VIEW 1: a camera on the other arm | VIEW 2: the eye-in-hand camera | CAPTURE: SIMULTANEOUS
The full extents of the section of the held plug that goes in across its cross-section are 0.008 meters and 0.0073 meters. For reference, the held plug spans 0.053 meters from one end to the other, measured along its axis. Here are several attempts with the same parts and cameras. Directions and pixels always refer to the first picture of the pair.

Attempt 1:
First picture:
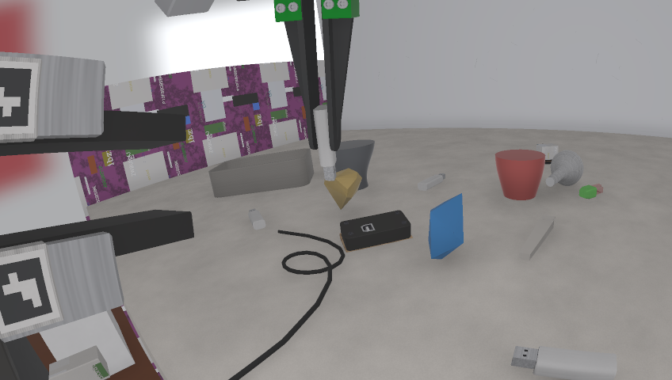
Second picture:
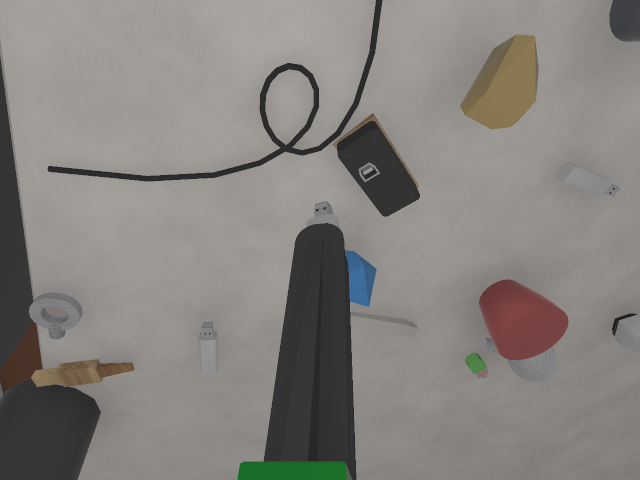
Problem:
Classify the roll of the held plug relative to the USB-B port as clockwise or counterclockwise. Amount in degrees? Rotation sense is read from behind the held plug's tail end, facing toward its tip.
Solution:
clockwise, 20 degrees
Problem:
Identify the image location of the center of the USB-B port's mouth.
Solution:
(367,227)

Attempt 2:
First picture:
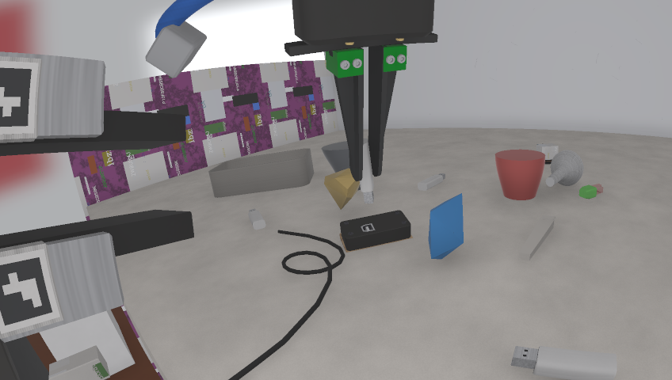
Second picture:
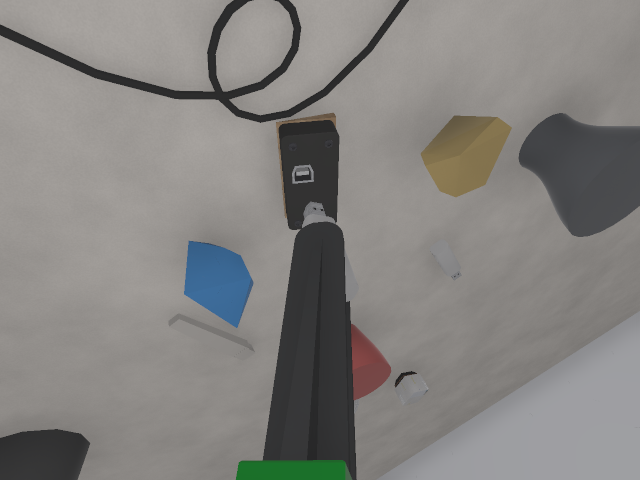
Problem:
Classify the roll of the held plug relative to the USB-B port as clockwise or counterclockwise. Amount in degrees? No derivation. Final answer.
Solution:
clockwise, 20 degrees
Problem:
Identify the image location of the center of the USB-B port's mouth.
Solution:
(367,227)

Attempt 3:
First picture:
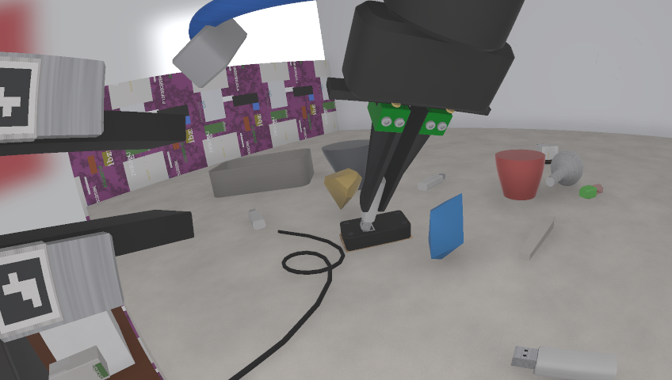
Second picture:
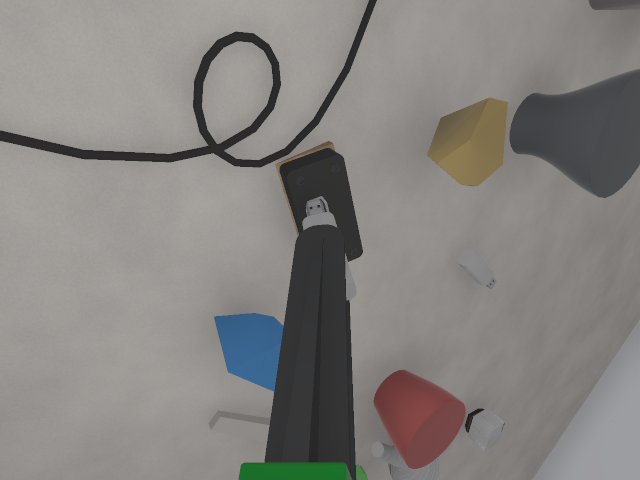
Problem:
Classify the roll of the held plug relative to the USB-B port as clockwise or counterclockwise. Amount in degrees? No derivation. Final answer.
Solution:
clockwise, 1 degree
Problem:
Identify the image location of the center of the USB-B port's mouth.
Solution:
(367,227)
